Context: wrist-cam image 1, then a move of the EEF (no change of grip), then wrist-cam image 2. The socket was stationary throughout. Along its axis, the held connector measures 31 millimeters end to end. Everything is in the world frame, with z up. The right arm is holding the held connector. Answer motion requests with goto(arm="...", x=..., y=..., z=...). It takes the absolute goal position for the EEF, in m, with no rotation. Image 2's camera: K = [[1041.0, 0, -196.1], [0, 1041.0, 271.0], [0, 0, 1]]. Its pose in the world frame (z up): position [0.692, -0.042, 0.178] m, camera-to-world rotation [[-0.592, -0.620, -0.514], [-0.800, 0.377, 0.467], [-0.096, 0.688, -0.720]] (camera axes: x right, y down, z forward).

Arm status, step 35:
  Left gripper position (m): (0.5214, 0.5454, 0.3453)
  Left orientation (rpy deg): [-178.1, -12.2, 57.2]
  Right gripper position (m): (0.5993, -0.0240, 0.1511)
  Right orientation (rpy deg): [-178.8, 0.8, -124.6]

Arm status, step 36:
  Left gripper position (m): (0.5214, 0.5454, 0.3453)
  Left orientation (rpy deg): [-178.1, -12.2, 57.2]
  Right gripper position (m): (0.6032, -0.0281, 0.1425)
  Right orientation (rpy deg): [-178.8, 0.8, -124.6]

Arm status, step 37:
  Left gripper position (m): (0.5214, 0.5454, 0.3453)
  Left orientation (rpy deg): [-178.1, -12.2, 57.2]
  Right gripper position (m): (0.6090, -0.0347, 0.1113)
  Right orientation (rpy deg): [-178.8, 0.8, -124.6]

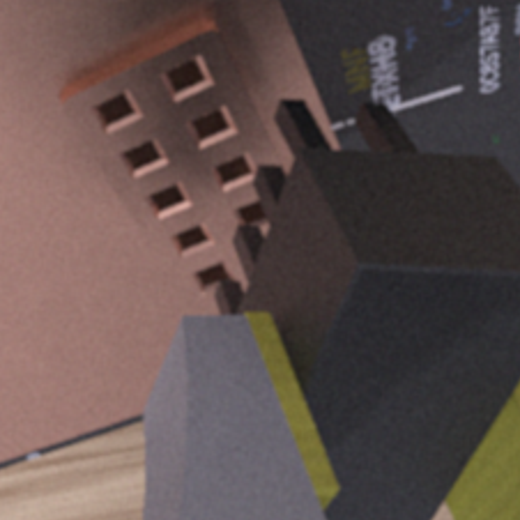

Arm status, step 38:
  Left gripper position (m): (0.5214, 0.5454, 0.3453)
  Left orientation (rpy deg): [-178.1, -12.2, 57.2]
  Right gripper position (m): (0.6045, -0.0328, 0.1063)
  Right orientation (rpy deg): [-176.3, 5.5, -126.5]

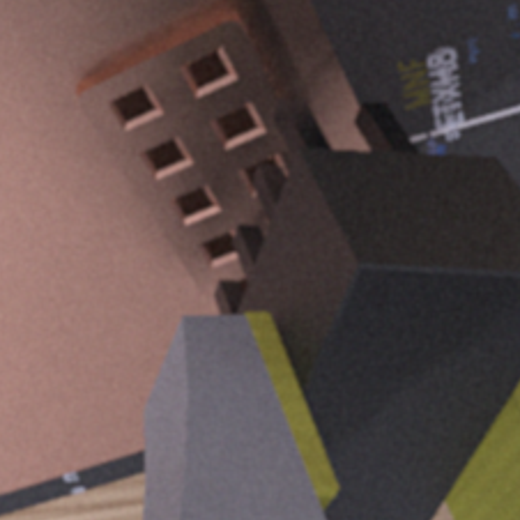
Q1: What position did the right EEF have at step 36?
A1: (0.6032, -0.0281, 0.1425)

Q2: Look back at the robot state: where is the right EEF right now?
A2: (0.6045, -0.0328, 0.1063)
